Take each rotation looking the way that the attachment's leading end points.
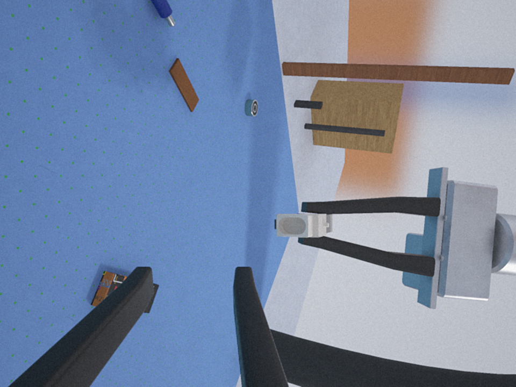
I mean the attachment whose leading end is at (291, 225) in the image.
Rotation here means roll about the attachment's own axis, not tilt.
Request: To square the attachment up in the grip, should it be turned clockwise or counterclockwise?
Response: Counterclockwise
